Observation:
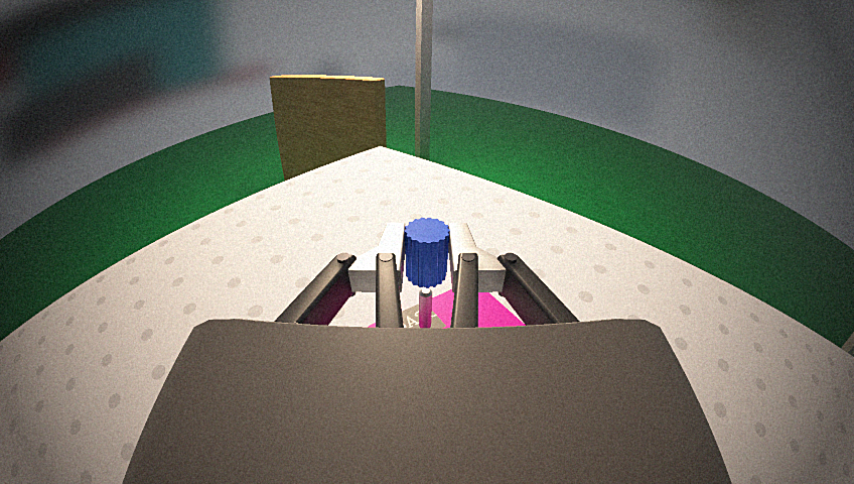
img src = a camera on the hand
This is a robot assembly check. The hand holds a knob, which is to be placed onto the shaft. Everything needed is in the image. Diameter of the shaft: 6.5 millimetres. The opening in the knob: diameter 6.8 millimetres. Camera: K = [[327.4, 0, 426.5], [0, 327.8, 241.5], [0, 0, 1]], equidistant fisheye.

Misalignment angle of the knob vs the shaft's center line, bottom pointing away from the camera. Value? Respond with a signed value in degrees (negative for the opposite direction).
2
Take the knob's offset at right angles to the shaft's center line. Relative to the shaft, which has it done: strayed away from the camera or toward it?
toward
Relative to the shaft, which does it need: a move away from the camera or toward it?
away
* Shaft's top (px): (425, 290)
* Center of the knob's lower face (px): (426, 274)
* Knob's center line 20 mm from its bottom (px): (427, 237)
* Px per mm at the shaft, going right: 2.1
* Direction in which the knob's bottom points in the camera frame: [-0.02, 0.80, 0.60]
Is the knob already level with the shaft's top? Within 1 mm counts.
No
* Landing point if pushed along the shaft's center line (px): (425, 292)
